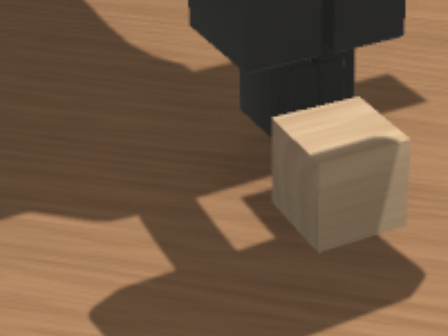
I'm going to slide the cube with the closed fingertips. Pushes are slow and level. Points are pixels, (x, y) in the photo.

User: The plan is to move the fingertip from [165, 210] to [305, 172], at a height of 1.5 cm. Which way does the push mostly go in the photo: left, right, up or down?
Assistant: right

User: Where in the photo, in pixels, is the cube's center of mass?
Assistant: [339, 172]

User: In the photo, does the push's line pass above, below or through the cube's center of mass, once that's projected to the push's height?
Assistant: Through it

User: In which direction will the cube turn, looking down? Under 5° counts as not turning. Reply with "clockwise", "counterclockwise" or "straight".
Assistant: straight
